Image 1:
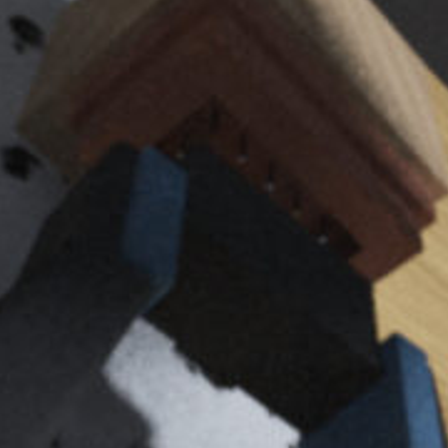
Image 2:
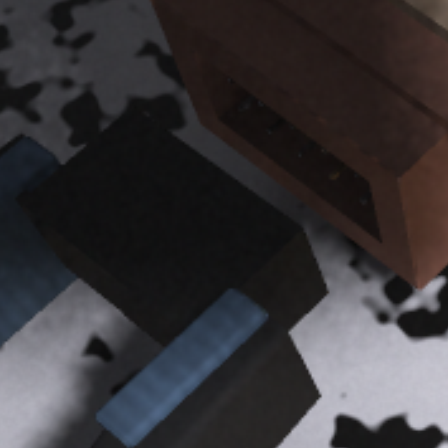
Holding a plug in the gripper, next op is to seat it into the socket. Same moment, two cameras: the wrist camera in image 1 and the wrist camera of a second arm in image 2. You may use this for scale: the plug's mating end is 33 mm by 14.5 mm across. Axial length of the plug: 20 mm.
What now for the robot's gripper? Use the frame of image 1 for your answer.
Turn the plug 5° clockwise, as seen from its back end. Then slide it straight in.
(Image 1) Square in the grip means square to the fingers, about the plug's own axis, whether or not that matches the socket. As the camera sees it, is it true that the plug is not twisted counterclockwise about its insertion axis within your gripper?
Yes
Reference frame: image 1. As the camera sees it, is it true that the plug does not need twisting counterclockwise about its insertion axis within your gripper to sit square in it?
No
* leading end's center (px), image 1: (253, 245)
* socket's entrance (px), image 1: (254, 204)
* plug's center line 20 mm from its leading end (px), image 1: (249, 333)
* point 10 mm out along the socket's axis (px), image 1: (252, 241)
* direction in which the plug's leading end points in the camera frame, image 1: [0.02, -0.61, 0.79]
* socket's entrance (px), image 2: (288, 148)
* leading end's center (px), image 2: (232, 199)
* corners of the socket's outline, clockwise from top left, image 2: (190, 48), (369, 181), (382, 244), (217, 119)
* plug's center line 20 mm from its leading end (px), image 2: (124, 297)
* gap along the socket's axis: 10.9 mm
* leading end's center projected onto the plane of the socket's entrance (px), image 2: (288, 148)
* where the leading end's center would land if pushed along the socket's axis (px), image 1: (254, 204)
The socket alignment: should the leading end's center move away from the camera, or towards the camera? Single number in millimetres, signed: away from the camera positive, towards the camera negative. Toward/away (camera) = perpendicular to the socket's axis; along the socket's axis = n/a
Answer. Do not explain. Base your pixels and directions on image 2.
0.0
